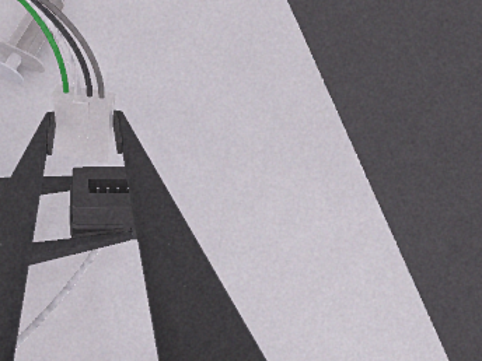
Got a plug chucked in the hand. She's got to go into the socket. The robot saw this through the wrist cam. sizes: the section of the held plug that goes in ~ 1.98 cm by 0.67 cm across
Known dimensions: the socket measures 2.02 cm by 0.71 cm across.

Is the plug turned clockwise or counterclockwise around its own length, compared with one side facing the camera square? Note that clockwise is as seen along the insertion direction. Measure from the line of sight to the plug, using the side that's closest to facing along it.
Clockwise
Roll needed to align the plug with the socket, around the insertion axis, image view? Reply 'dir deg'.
ccw 16
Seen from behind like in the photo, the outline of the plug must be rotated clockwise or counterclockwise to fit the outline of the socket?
counterclockwise
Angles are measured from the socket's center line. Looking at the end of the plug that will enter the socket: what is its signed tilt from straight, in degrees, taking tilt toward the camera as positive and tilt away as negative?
7°
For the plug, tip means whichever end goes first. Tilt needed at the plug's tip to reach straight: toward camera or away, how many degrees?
Away, 7°
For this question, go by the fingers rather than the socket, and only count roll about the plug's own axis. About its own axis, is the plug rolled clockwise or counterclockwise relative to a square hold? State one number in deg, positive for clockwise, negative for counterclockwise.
16
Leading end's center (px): (84,153)
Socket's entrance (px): (113,185)
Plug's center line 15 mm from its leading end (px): (84,123)
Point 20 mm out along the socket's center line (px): (114,155)
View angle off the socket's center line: 35°
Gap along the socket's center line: 20.2 mm
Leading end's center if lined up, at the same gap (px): (114,154)
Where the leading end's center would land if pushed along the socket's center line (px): (85,184)
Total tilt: 7°
